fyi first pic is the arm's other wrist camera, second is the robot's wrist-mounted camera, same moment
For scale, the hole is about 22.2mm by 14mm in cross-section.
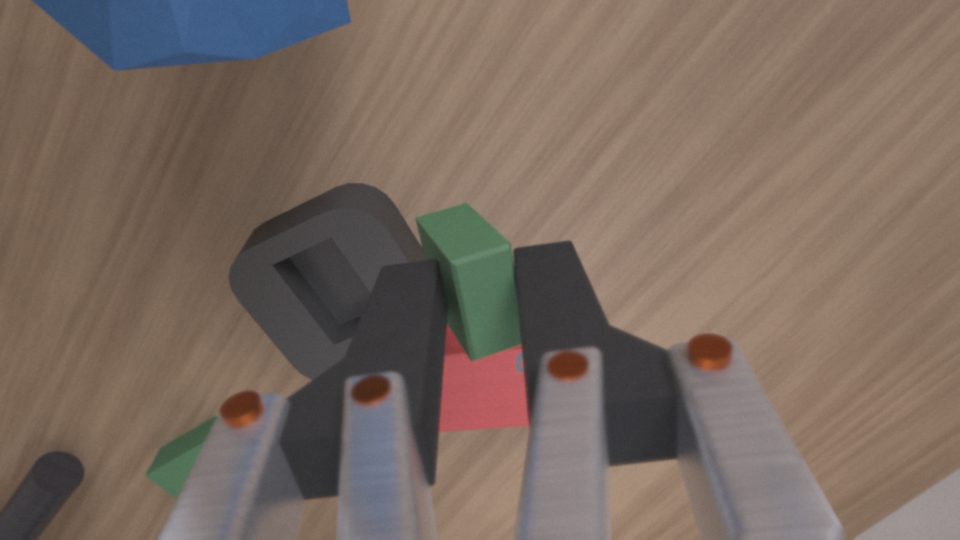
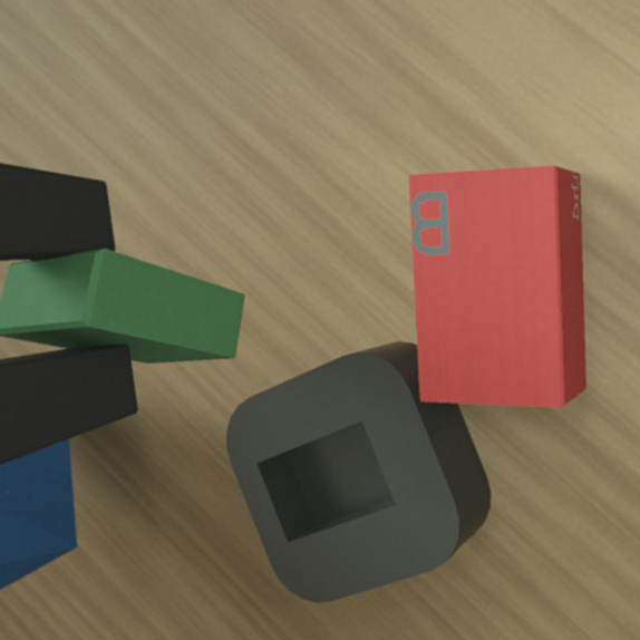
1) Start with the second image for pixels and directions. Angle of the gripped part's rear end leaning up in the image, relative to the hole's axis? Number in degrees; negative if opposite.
21
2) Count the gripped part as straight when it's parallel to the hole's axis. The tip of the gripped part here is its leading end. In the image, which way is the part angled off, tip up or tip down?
Tip down
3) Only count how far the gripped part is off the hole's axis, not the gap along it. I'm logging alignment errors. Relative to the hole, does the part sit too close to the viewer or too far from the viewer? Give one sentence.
It sits too far from the viewer.
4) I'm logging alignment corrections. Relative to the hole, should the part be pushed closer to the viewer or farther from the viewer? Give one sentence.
It should be pushed closer to the viewer.
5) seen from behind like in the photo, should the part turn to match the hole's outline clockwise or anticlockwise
anticlockwise
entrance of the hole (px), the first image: (332, 293)
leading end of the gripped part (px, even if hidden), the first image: (450, 254)
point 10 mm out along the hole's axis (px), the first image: (322, 322)
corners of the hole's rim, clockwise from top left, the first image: (272, 265), (331, 237), (390, 320), (333, 344)
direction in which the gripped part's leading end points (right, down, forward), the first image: [-0.33, -0.37, 0.87]
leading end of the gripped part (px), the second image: (198, 330)
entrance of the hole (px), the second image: (323, 483)
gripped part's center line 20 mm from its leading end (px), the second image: (59, 295)
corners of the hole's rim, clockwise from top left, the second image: (256, 463), (362, 420), (395, 505), (287, 542)
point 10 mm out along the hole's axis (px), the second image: (280, 506)
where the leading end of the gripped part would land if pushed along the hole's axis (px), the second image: (248, 322)
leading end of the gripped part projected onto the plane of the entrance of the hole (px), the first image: (452, 228)
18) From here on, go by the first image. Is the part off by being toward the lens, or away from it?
Toward the lens, 21 mm.
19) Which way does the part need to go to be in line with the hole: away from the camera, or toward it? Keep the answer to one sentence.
It needs to go away from the camera.
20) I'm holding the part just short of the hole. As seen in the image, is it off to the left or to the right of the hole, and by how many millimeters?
To the right, 20 mm
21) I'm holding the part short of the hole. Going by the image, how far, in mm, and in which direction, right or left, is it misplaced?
20 mm, right
